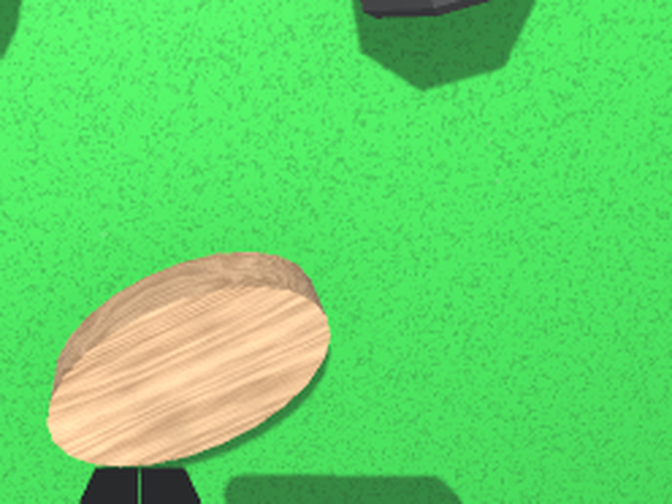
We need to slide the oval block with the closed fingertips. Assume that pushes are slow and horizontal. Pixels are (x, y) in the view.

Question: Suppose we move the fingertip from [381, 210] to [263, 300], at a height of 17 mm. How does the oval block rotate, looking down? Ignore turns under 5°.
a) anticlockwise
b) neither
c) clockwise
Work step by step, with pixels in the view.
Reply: In the view, it goes mostly left.
The center of mass is at [184, 359].
The push's line passes through the center of mass.
Pushing left, through the center of mass, slides it with almost no turn.
Answer: b
